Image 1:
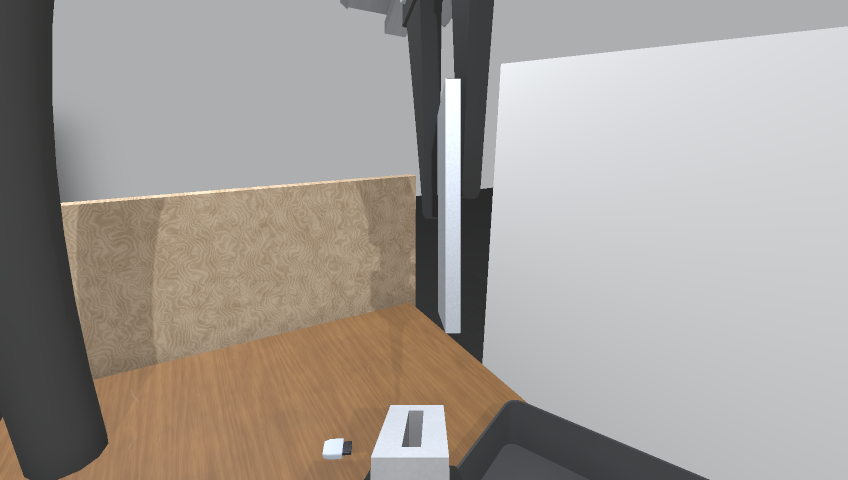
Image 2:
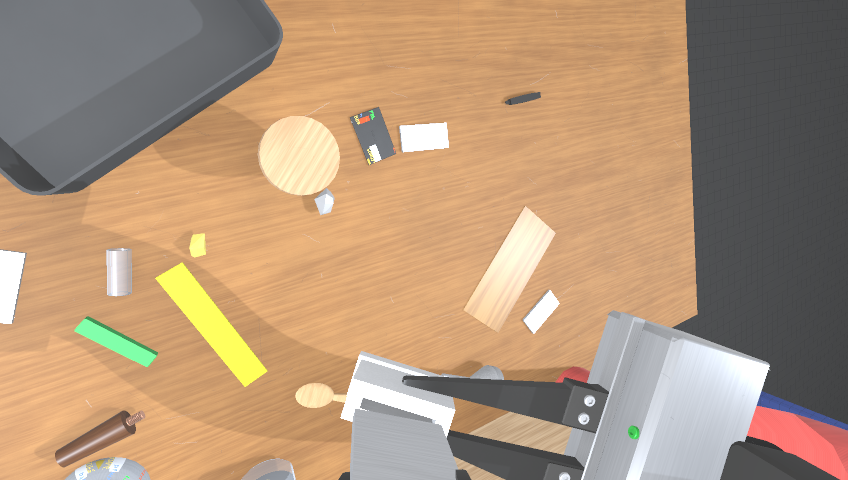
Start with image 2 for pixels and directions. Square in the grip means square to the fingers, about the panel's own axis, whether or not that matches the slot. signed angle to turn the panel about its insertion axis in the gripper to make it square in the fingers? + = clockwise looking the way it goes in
-16°

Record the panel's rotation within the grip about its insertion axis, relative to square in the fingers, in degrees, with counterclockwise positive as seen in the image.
-16°

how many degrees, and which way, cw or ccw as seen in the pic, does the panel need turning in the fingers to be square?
16° ccw

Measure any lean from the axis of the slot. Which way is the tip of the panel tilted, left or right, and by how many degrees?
Left, 8 degrees

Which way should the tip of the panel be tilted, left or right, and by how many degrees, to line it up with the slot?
Right, 8 degrees

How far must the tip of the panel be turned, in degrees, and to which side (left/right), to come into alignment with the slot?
8 degrees, right

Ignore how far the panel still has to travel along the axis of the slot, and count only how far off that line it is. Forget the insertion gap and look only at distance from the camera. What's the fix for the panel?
Move it away from the camera.

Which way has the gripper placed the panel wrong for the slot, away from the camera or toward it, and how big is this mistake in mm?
Toward the camera, 8.9 mm.

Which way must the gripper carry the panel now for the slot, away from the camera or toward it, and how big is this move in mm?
Away from the camera, 8.9 mm.

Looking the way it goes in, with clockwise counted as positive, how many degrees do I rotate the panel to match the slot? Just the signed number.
+3
